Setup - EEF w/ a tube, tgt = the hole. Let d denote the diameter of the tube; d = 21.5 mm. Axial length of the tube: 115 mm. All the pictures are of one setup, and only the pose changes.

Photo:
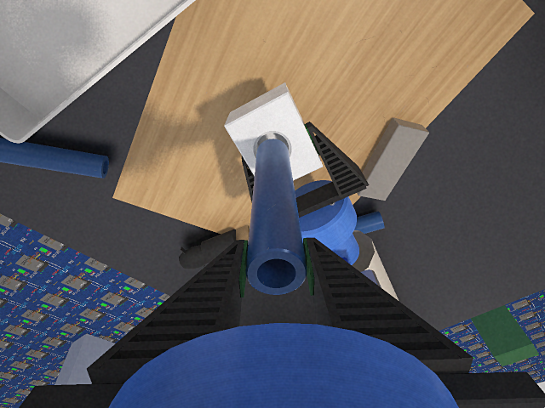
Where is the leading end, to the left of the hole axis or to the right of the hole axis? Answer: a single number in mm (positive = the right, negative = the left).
0.0
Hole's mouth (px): (272, 149)
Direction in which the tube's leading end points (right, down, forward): [-0.01, -0.50, 0.87]
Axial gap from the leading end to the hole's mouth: 8.8 mm

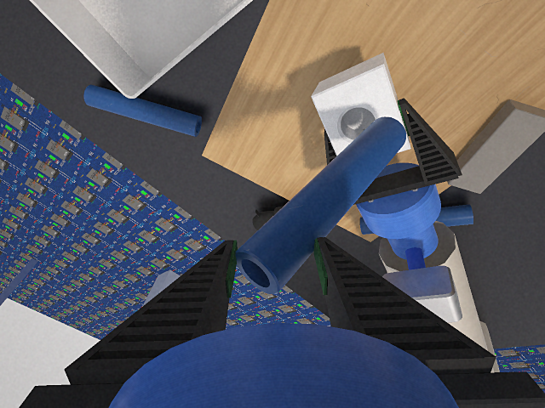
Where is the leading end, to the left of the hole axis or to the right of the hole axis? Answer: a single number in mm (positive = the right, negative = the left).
17.6
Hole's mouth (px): (357, 125)
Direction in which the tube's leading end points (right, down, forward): [0.62, -0.56, 0.55]
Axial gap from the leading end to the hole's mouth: 28.2 mm

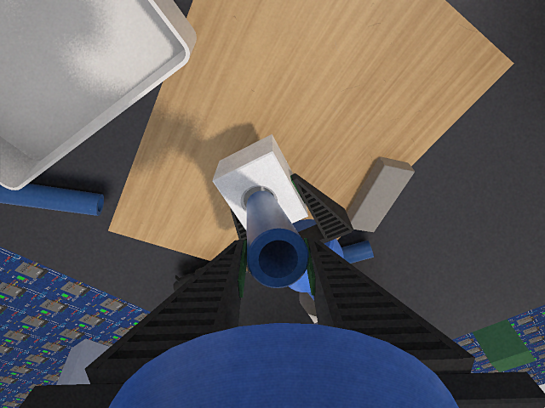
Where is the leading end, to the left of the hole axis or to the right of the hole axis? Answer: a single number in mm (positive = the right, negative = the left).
2.1
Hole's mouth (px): (259, 201)
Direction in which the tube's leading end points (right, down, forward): [-0.08, -0.15, 0.98]
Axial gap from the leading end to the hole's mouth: 5.6 mm

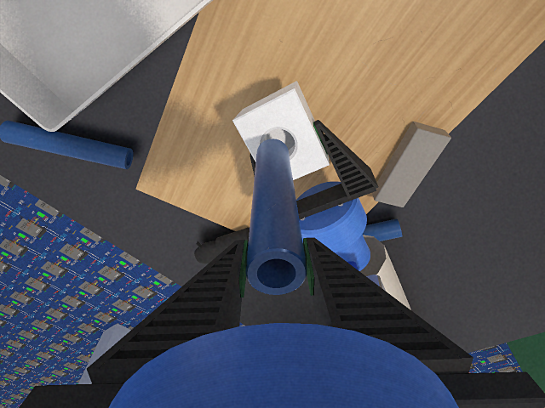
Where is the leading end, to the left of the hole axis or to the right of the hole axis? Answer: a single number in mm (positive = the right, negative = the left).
-2.1
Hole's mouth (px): (278, 145)
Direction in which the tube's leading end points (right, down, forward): [-0.01, -0.50, 0.87]
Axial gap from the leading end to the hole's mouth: 13.1 mm

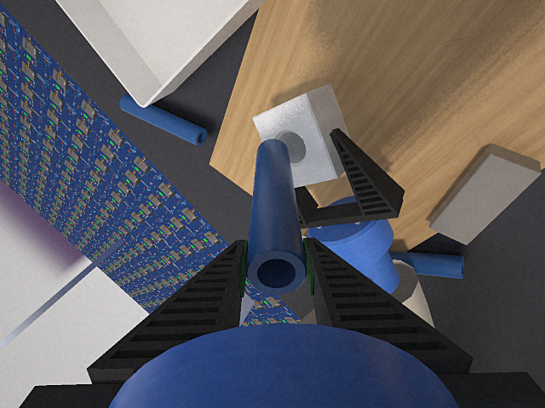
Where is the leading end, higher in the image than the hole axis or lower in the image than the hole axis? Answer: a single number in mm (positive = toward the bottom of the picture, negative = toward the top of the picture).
-3.0
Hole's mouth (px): (290, 148)
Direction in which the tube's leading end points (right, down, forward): [-0.01, -0.50, 0.87]
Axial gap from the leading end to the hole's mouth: 13.5 mm
